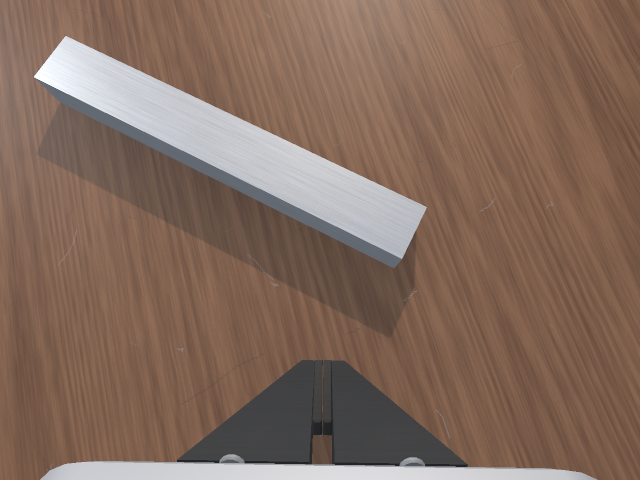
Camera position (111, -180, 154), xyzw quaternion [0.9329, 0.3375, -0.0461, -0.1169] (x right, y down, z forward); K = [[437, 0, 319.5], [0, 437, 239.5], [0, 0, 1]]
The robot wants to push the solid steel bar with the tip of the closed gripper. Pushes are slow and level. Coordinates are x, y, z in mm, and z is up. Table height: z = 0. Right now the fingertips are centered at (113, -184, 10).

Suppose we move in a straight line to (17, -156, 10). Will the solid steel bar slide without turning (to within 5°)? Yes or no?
No

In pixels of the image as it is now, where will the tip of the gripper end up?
(167, 130)

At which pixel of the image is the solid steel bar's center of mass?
(226, 149)

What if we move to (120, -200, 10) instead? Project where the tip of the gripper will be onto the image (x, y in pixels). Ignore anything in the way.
(304, 424)
